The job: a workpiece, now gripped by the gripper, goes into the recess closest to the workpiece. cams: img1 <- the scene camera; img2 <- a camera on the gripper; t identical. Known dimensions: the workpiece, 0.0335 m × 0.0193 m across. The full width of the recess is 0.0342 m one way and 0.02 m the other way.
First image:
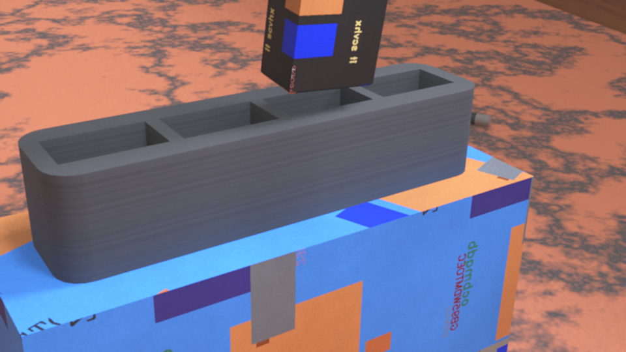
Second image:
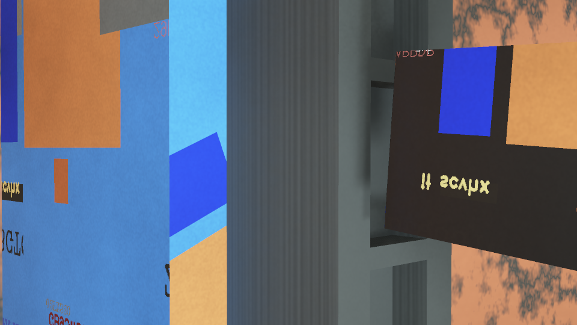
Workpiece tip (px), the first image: [316, 79]
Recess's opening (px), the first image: [317, 99]
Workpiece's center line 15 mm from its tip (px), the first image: [322, 37]
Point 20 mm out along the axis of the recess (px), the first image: [319, 43]
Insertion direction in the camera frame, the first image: [-0.02, 0.91, 0.42]
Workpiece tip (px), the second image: [420, 141]
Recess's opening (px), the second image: [400, 163]
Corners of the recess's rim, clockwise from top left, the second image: [370, 80], [427, 86], [427, 238], [370, 247]
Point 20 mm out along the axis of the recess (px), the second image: [483, 165]
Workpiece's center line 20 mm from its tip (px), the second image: [508, 148]
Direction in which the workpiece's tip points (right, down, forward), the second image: [-0.62, -0.09, 0.78]
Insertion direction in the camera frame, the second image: [-0.69, -0.02, 0.72]
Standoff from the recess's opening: 9.5 mm
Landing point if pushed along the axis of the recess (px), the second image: [383, 141]
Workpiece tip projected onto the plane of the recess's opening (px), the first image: [316, 106]

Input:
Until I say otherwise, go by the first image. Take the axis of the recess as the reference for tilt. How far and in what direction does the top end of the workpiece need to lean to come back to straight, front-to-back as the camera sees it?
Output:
2.4° away from the camera

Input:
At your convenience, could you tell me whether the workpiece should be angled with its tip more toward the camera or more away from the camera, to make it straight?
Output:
Toward

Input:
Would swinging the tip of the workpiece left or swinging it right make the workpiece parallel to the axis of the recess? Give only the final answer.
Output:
Right

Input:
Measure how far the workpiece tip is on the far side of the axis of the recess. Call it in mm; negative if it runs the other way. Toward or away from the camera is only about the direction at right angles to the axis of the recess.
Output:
-7.4

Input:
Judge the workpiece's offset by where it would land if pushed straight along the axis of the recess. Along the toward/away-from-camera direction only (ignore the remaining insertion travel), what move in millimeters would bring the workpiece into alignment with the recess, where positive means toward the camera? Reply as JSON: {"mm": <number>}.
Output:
{"mm": -7.4}

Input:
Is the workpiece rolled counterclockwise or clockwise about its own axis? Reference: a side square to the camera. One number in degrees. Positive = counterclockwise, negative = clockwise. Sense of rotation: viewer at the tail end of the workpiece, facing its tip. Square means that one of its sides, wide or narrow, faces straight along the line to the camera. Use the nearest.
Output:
35.5

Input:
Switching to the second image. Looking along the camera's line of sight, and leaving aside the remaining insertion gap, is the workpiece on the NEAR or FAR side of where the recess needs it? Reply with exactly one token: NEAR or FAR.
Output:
NEAR

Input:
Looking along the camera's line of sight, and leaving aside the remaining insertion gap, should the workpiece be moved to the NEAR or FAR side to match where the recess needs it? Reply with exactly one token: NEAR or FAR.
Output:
FAR

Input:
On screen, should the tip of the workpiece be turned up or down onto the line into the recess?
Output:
down
